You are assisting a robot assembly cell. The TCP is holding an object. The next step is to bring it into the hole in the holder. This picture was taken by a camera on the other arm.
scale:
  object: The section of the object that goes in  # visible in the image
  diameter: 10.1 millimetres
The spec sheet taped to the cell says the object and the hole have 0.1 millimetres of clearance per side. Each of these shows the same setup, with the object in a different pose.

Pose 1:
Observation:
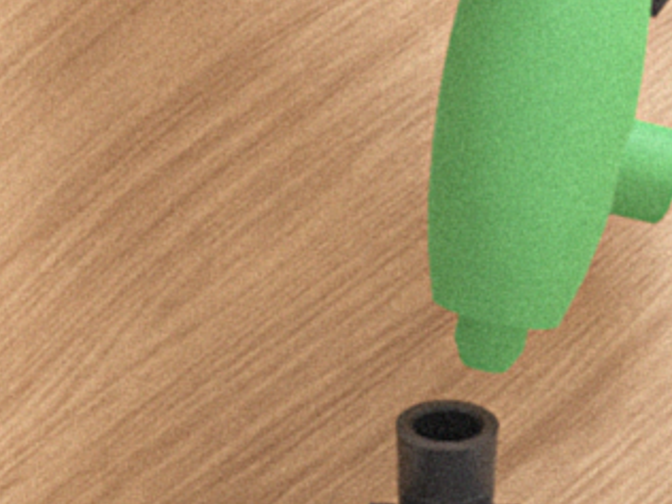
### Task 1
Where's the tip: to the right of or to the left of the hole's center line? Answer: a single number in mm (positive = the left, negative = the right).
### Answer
-5.1
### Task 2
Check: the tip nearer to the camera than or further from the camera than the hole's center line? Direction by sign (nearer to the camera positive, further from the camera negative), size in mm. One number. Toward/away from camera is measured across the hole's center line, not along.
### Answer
0.7
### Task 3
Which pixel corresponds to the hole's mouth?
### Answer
(447, 423)

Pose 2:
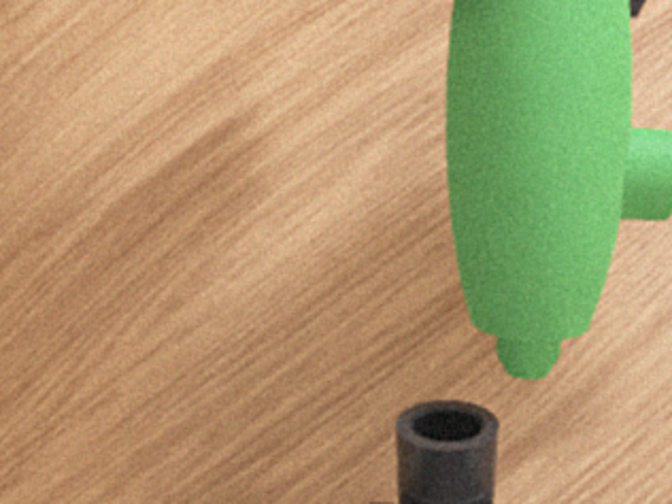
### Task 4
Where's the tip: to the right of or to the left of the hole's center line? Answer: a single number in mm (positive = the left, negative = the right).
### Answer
-11.7
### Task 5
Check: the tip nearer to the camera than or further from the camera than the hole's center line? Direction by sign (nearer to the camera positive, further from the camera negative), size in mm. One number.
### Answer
-7.7
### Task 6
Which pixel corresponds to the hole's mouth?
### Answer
(447, 423)
